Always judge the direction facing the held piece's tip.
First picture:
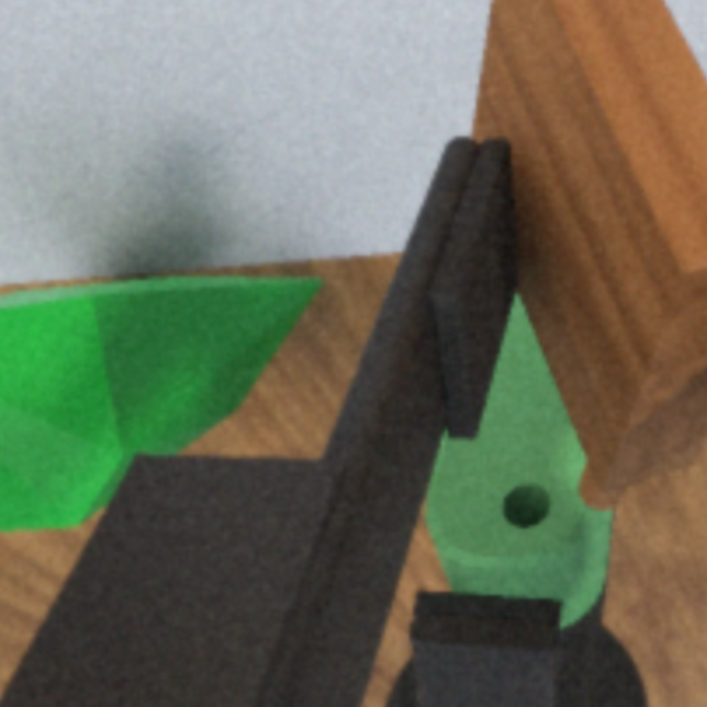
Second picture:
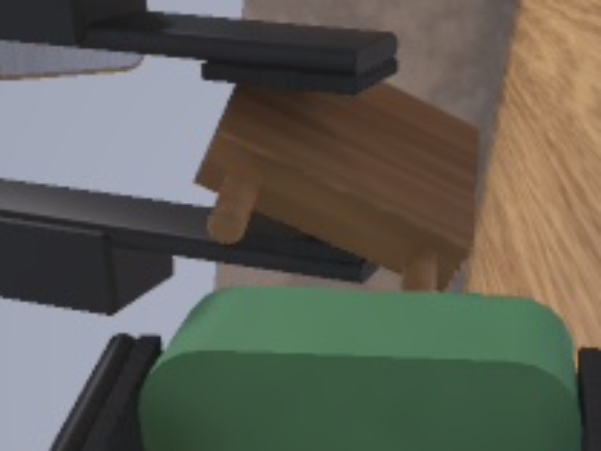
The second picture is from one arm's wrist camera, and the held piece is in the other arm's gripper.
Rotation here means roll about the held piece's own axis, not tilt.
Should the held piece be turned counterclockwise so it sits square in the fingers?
yes

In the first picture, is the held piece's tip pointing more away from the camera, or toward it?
away
